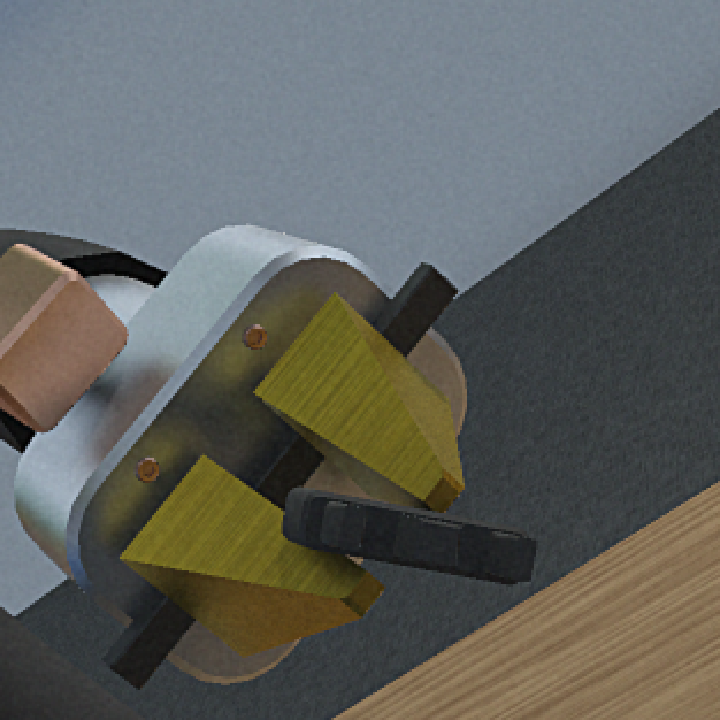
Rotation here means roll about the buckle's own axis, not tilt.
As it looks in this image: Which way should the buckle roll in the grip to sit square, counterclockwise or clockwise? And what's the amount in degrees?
clockwise, 29°

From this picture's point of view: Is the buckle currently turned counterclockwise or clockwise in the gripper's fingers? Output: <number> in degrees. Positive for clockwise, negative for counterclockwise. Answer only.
-29
